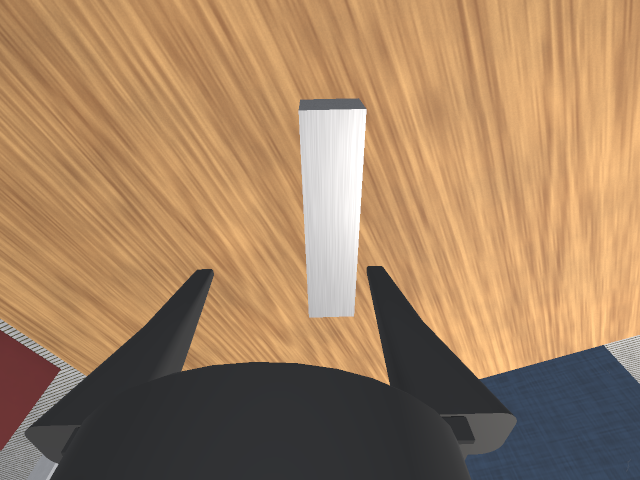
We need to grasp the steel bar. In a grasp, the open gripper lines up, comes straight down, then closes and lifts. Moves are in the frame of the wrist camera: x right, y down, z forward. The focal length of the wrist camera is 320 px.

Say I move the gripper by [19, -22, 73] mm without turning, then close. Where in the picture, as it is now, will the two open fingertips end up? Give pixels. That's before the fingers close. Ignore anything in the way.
[280, 226] and [379, 225]

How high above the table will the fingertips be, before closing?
16 mm

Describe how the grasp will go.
It's held firmly, and lifts cleanly.

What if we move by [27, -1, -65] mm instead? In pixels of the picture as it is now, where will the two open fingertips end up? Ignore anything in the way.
[238, 300] and [535, 294]

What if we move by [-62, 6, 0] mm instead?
[64, 285] and [218, 282]

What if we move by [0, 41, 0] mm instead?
[213, 369] and [366, 365]
